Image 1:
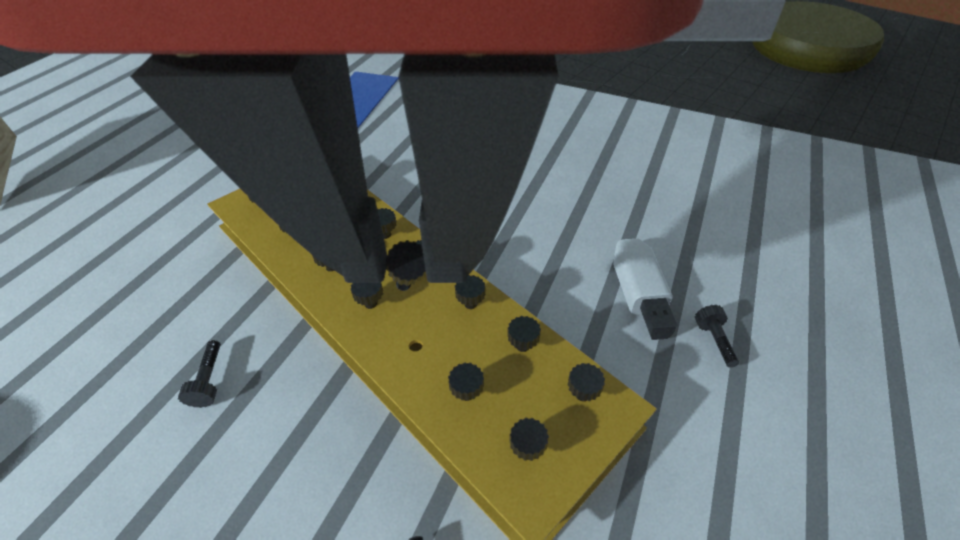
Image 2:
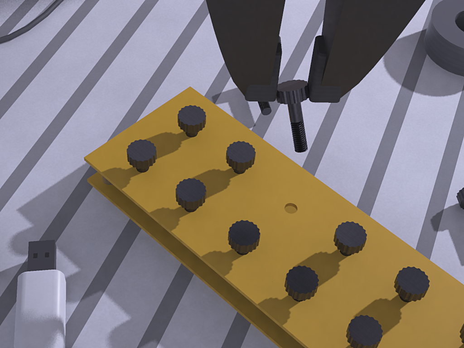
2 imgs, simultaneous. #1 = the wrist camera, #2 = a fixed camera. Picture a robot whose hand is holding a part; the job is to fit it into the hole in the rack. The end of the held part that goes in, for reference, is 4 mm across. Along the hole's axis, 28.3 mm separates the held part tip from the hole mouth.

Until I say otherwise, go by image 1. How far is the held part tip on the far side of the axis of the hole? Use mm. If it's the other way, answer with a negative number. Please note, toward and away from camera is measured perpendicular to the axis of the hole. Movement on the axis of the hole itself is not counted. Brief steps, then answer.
Image 1: bottom at (403, 283), hole at (415, 345)
Image 2: bottom at (301, 150), hole at (290, 208)
Let g be the gap along the axis, d the offset away from image 1's camera, and s the offset to the right in image 1
s ≈ 0.0 mm
In image 1 it looks 16.3 mm out along the axis: 0.58 g + 0.82 d = 16.3
In image 2 it looks 17.4 mm out along the axis: 0.61 g - 0.7 d - 0.36 s = 17.4
Solving: g = 28.3 mm, d = -0.2 mm
=> -0.2

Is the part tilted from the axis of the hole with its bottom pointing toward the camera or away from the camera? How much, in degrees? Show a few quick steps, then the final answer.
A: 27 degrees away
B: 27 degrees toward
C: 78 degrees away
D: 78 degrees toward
If it were straight, the part would be seen about 42° from end-on
It's seen about 15° from end-on
Its rear end leans 42 - 15 = 27° toward the camera, so its bottom points away from the camera
=> A

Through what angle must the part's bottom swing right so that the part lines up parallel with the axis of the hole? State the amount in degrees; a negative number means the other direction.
5
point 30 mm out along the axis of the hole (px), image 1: (402, 279)
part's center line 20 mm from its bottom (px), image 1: (407, 260)
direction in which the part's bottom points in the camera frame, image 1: [-0.21, 0.28, 0.94]
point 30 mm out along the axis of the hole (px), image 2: (302, 146)
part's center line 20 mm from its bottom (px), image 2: (291, 86)
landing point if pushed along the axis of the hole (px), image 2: (290, 208)
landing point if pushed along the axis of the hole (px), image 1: (415, 345)

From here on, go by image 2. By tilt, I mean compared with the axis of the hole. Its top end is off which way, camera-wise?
Away from the camera.

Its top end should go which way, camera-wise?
Toward the camera.
